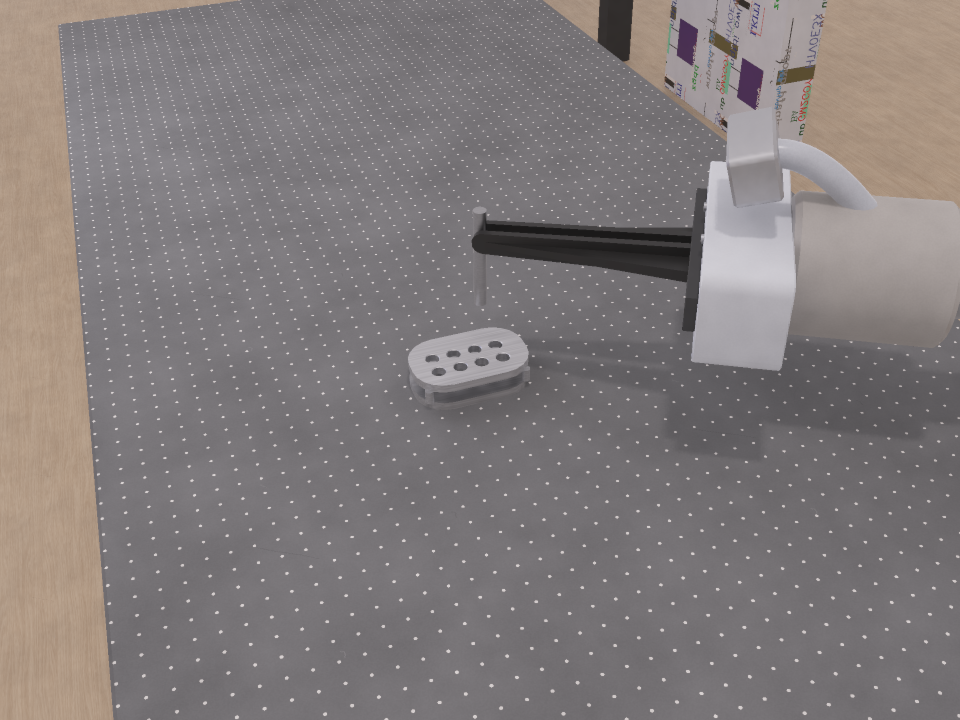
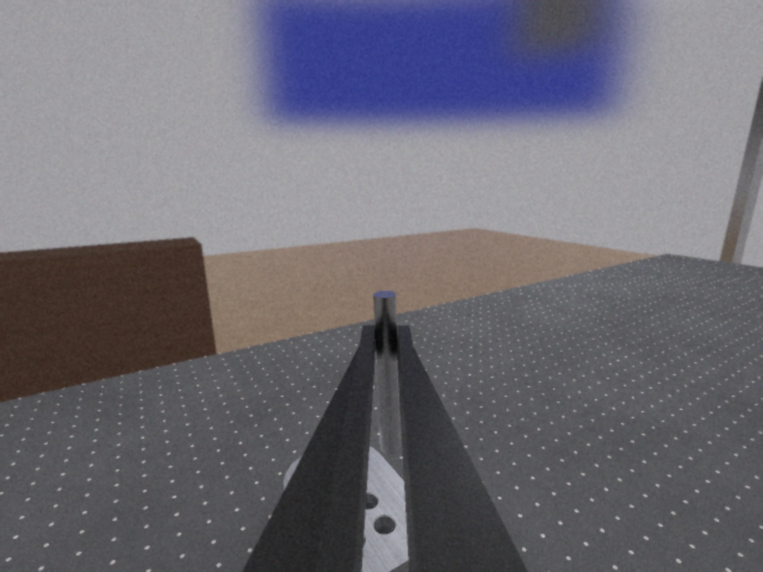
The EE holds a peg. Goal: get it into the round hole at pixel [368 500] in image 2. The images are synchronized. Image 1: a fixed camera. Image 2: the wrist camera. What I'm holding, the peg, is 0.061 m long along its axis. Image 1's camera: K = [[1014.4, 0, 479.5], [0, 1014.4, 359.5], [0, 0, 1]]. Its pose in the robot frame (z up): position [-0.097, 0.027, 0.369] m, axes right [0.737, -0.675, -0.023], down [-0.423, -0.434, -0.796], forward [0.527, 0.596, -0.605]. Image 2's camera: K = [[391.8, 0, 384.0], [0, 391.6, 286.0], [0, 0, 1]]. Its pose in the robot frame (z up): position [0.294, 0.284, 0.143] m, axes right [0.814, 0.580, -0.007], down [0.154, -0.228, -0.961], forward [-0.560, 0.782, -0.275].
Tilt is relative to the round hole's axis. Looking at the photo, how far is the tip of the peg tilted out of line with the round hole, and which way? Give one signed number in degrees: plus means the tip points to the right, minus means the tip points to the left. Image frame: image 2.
2°

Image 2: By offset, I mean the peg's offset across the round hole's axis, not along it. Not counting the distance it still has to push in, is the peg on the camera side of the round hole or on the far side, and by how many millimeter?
On the camera side, 2 mm.

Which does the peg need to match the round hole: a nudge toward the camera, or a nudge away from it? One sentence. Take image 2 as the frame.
It needs a nudge away from the camera.

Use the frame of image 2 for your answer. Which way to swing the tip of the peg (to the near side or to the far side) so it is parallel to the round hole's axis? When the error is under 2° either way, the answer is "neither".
neither
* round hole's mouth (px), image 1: (474,349)
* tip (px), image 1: (480,302)
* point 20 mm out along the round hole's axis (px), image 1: (473,320)
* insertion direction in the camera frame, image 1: [0.02, 0.80, 0.61]
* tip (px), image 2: (390,446)
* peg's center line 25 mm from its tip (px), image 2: (388,388)
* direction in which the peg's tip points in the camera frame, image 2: [0.03, 0.95, 0.30]
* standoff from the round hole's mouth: 27 mm
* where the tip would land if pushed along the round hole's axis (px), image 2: (390,505)
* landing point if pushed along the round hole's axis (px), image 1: (481,340)

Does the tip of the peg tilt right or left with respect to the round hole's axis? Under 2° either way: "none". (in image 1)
none
